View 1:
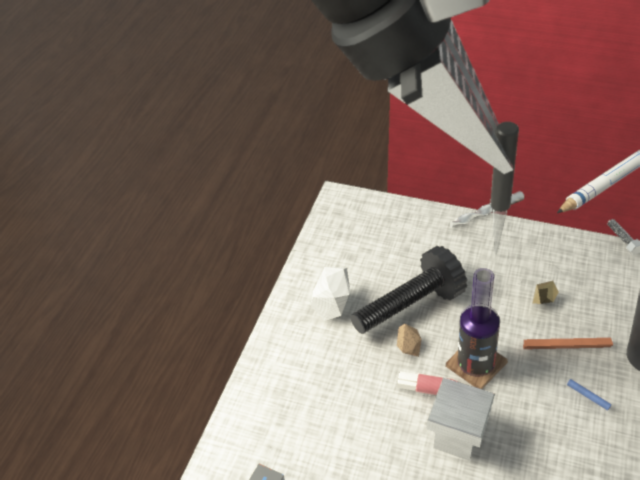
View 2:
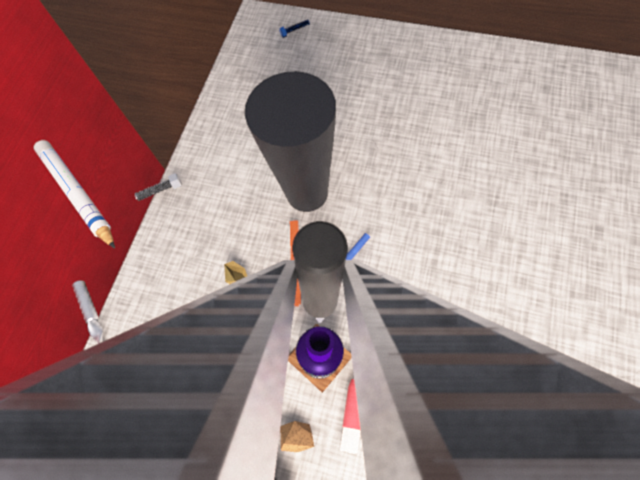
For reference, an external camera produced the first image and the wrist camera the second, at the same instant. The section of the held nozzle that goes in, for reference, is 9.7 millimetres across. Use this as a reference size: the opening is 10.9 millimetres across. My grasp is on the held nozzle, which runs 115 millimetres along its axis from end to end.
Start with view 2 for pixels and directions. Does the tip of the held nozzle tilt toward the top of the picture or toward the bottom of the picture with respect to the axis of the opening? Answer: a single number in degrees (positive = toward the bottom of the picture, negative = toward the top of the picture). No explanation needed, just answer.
0
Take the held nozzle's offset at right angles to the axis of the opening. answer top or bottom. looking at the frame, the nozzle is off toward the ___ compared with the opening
top
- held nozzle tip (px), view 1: (495, 253)
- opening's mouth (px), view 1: (483, 275)
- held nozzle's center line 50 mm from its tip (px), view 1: (500, 204)
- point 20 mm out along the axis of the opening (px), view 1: (485, 258)
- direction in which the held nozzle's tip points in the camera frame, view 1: [0.11, 0.64, 0.76]
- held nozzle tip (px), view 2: (320, 320)
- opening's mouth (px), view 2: (319, 341)
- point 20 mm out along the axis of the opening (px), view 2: (319, 336)
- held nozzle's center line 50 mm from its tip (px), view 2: (320, 300)
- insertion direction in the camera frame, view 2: [0.00, 0.32, 0.95]
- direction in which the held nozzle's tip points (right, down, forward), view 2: [0.00, 0.32, 0.95]
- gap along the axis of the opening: 25.2 mm
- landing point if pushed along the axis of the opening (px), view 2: (320, 328)
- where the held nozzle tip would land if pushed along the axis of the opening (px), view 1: (493, 275)
